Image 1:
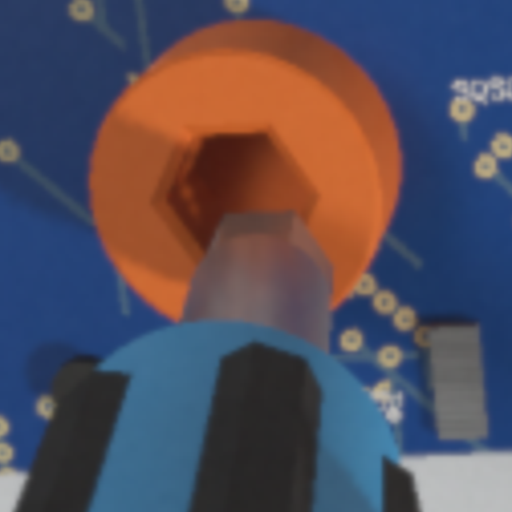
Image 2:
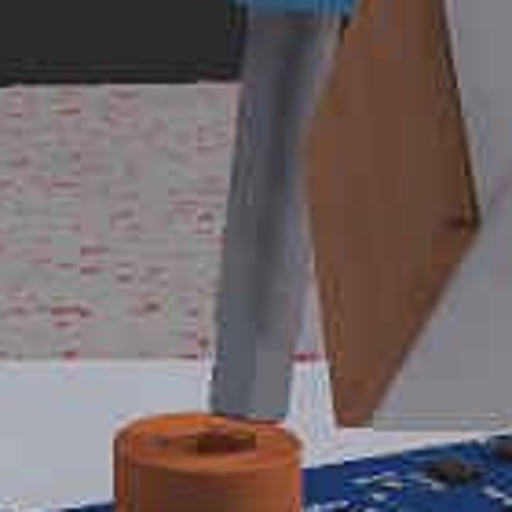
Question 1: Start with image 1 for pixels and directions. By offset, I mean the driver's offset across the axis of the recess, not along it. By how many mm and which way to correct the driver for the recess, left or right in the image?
2.6 mm left
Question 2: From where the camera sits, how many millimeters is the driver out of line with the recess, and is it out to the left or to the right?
2.6 mm, to the right
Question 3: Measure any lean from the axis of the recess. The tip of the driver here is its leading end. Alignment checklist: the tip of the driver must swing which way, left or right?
right
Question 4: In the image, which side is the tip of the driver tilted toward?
Left
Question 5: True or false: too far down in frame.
True
